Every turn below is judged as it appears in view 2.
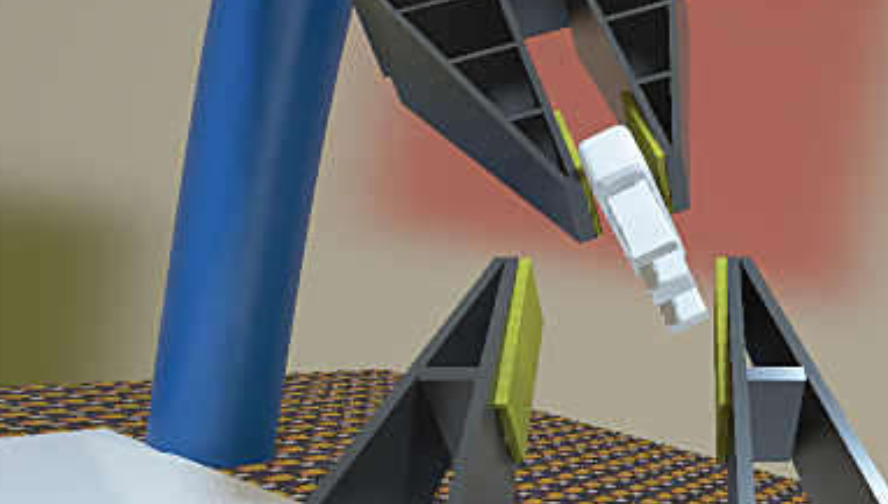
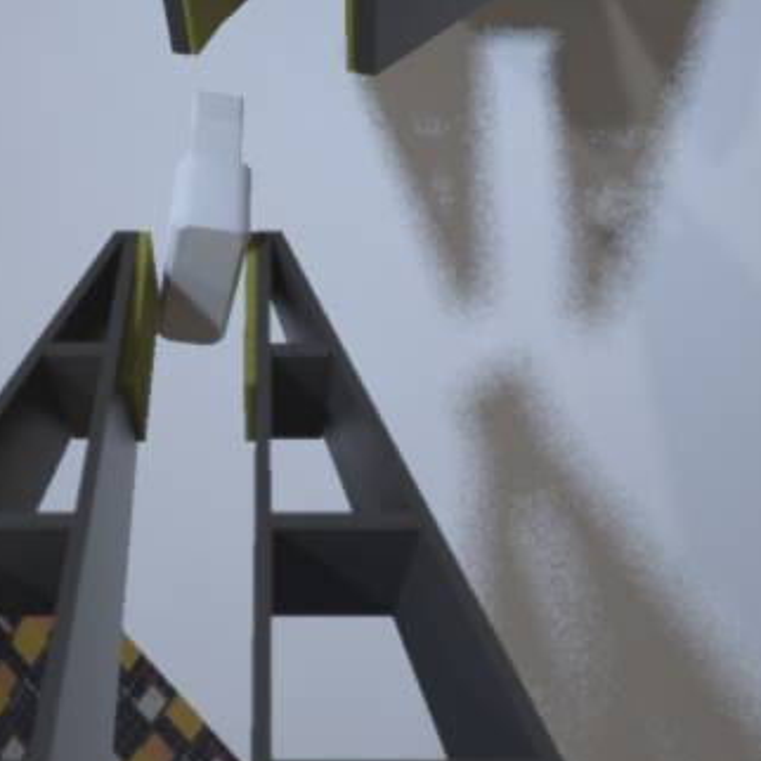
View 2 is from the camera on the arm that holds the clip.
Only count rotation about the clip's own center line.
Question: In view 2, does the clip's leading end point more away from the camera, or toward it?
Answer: away
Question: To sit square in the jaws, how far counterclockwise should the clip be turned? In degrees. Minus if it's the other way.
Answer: 11
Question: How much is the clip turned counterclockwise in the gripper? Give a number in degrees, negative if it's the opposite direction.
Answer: -11
